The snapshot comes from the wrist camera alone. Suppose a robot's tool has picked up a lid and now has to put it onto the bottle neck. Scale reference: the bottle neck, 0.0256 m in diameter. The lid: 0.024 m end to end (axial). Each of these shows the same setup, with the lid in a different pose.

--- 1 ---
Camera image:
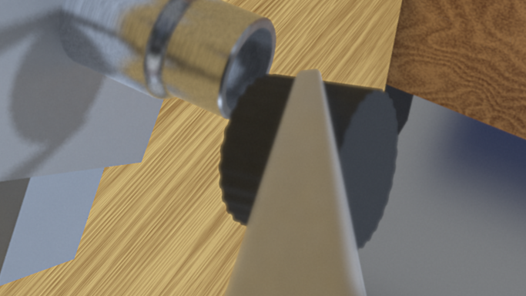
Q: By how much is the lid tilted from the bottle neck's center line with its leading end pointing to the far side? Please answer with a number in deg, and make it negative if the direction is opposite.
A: +10

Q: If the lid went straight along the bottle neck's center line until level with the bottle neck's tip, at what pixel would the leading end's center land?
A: (200,121)

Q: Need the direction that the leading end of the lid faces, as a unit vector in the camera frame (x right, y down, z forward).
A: [-0.89, -0.14, 0.43]

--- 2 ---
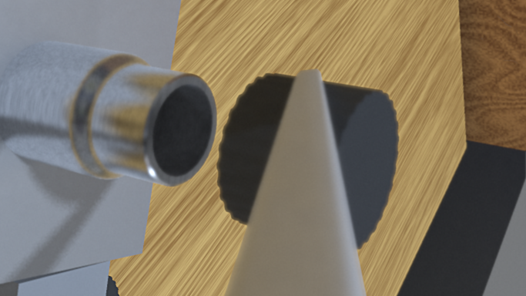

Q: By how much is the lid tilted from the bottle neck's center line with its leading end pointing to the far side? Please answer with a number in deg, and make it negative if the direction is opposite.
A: 0

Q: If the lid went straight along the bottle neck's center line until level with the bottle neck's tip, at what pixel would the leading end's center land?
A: (183,131)

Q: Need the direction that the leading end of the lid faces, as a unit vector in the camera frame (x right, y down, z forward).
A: [-0.88, -0.16, 0.45]

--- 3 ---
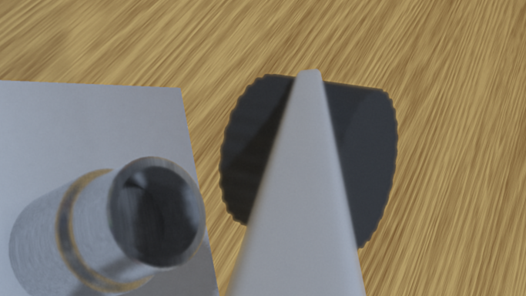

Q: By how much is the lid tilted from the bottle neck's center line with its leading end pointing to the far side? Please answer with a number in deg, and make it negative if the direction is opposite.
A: -12

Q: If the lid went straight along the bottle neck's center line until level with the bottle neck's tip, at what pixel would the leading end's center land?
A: (189,180)

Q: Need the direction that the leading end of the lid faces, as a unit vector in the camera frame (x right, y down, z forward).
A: [-0.89, -0.14, 0.43]

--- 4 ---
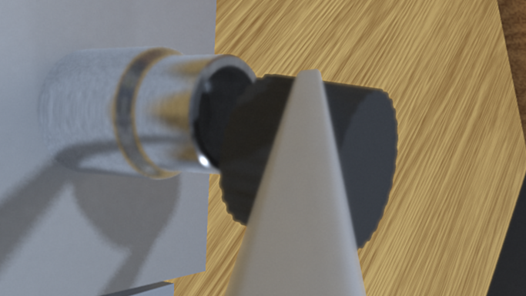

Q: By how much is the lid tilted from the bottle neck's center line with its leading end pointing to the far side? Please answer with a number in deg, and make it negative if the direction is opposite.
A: -6

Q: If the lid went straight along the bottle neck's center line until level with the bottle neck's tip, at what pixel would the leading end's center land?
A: (234,148)

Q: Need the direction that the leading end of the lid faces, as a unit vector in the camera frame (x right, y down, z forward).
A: [-0.89, -0.14, 0.43]

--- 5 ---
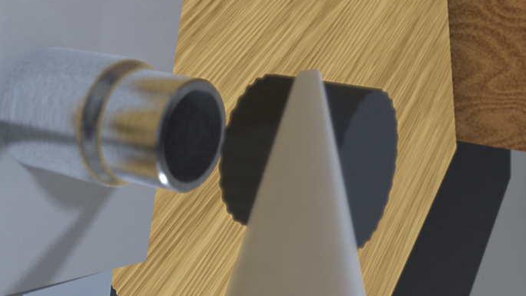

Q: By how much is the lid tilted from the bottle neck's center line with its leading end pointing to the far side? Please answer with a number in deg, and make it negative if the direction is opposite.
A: 0

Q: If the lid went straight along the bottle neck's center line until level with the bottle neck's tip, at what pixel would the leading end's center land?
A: (194,136)

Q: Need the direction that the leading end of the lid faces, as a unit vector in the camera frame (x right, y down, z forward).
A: [-0.89, -0.14, 0.43]

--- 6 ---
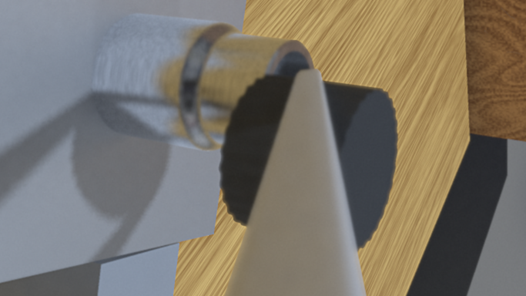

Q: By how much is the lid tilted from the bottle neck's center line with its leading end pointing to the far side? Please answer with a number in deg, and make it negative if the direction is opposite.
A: 0

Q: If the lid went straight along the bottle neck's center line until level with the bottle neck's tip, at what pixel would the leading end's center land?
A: (261,149)

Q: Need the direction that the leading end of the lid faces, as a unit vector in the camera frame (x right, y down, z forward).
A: [-0.90, -0.14, 0.42]

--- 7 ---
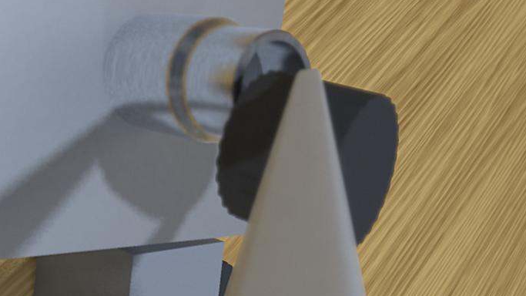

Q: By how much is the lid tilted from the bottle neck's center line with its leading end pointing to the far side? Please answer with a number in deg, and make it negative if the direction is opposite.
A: -13

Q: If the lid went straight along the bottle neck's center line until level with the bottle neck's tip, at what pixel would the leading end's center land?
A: (248,141)

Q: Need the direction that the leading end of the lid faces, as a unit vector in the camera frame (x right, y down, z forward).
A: [-0.87, -0.22, 0.44]

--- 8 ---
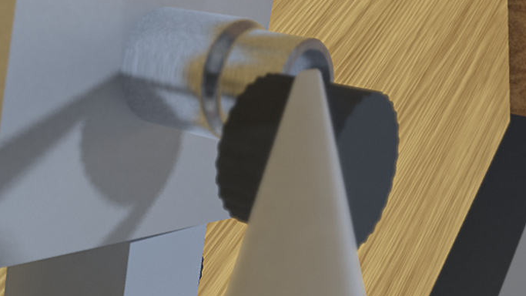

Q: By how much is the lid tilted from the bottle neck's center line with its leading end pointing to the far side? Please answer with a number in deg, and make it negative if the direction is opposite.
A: 0

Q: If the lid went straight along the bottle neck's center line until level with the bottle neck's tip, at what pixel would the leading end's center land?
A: (262,147)

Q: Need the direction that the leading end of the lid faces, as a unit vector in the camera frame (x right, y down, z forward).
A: [-0.86, -0.18, 0.47]
